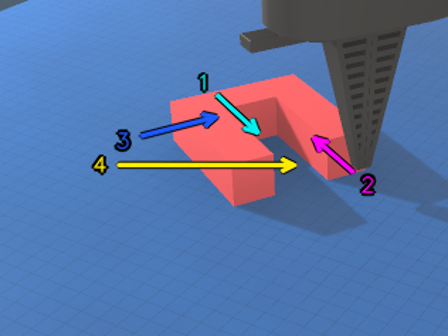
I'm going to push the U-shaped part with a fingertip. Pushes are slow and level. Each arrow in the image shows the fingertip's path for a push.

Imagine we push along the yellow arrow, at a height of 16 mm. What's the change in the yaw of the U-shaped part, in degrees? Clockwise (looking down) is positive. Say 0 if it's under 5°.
-32
